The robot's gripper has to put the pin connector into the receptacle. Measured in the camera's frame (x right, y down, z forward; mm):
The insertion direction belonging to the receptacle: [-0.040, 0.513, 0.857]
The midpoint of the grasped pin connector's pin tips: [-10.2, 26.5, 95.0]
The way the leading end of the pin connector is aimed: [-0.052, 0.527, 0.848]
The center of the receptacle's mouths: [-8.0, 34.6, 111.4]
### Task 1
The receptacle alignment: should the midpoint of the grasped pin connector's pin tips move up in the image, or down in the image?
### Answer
up
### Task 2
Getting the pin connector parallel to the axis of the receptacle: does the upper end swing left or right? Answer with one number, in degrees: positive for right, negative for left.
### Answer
-0.7
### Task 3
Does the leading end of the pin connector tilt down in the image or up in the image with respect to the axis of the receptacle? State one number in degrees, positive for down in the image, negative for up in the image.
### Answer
1.0
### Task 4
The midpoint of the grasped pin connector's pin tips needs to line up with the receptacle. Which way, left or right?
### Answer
right
